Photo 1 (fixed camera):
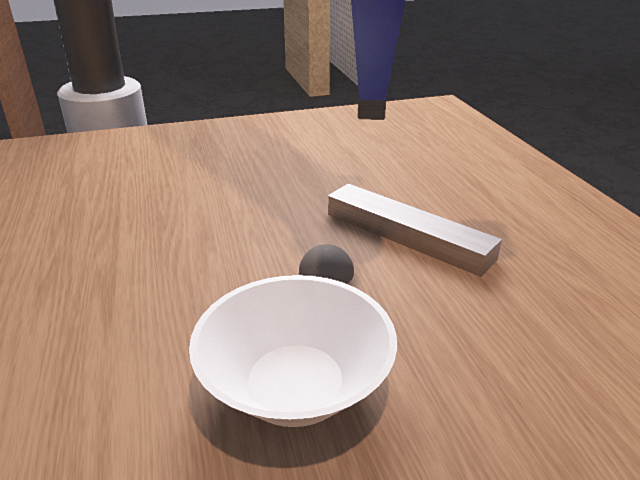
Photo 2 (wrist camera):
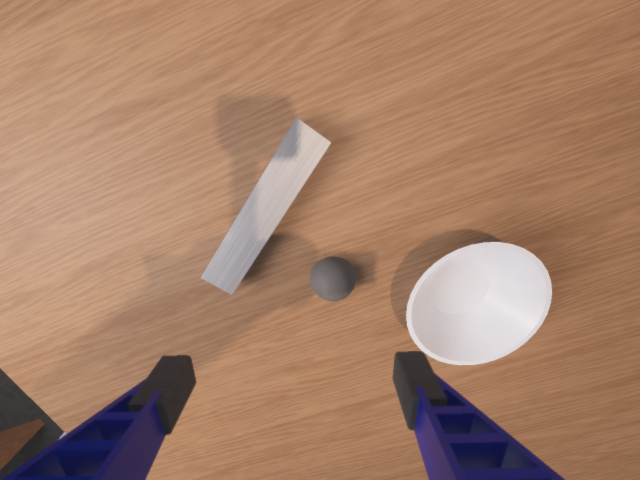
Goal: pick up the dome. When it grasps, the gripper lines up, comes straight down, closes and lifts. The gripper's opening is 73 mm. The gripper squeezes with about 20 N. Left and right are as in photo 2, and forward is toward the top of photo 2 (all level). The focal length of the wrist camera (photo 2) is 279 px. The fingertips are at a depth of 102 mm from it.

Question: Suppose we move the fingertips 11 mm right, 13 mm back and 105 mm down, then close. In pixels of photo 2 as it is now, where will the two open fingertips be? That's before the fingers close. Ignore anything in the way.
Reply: [270, 272] and [369, 270]

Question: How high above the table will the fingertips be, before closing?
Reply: 10 mm

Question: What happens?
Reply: It slips out of the fingers as they lift.

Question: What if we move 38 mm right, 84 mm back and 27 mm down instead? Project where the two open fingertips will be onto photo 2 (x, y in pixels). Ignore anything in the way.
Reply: [305, 448] and [434, 445]

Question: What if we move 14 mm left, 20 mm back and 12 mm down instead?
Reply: [181, 385] and [350, 382]

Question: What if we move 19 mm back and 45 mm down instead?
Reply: [234, 332] and [368, 330]

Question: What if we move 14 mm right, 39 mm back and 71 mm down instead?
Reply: [269, 331] and [381, 329]

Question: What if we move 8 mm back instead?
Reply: [198, 386] and [391, 383]

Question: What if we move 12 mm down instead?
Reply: [206, 347] and [385, 344]

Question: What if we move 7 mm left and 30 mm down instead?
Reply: [205, 320] and [361, 317]
